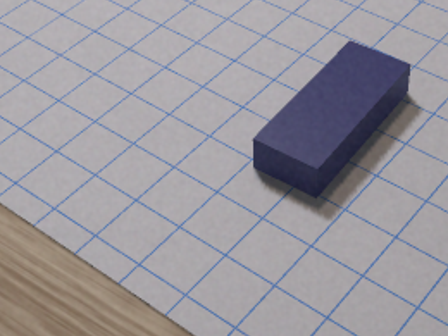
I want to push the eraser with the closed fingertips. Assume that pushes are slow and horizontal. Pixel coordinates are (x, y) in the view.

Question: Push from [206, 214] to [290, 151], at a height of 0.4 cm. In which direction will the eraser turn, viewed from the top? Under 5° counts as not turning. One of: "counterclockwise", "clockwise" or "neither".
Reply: neither
